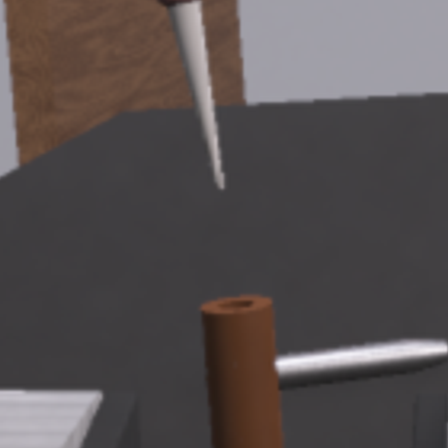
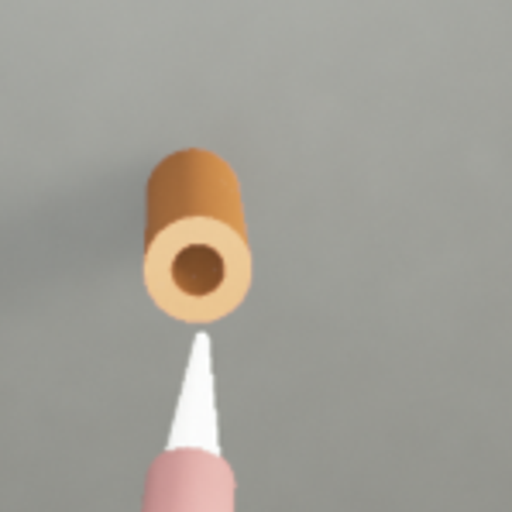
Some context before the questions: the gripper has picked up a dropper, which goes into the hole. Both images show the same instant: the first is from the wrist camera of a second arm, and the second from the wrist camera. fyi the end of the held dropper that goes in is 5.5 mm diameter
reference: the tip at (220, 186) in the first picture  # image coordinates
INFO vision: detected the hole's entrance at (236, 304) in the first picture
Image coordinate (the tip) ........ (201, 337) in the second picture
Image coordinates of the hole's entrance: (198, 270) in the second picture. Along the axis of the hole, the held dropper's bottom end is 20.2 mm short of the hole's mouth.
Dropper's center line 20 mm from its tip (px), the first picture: (196, 69)
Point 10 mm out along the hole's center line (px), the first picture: (231, 245)
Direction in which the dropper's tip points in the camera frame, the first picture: [0.18, 0.98, 0.10]
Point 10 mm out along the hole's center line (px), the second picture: (200, 296)
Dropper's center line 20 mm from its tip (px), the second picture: (194, 424)
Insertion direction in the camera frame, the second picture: [-0.02, -0.46, 0.89]
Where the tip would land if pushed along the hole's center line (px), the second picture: (197, 281)
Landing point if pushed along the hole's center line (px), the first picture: (229, 305)

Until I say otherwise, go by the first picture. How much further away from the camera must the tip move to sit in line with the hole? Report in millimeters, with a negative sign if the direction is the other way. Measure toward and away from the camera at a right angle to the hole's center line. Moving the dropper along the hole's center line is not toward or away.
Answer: 0.5

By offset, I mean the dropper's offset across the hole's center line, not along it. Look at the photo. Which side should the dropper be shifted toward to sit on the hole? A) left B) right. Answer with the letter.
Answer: B

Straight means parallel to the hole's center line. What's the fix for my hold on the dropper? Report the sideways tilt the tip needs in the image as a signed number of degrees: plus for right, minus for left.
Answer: -7°

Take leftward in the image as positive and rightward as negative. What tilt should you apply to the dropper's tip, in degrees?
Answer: 7°

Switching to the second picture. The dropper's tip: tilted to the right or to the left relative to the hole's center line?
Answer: Right

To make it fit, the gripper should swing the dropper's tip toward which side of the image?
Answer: Left
